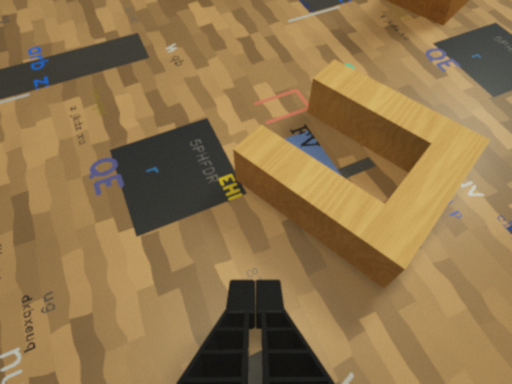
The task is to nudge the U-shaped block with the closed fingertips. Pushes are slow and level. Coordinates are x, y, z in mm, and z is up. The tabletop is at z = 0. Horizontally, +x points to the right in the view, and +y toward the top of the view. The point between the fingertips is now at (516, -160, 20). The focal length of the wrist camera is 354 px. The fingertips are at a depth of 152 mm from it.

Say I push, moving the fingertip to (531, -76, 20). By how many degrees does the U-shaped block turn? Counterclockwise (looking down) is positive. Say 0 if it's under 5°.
-28

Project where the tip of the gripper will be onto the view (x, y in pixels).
(283, 135)
